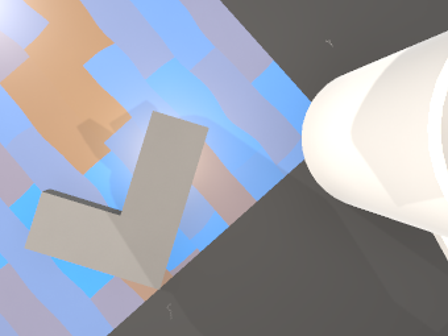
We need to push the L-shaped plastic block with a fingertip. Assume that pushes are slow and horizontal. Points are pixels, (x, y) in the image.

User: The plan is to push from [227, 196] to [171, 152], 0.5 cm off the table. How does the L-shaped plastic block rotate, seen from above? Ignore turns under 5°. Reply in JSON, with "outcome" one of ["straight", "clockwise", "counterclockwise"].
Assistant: {"outcome": "counterclockwise"}

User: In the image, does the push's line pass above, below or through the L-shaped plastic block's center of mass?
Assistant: Above it

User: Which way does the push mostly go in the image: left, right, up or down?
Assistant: left
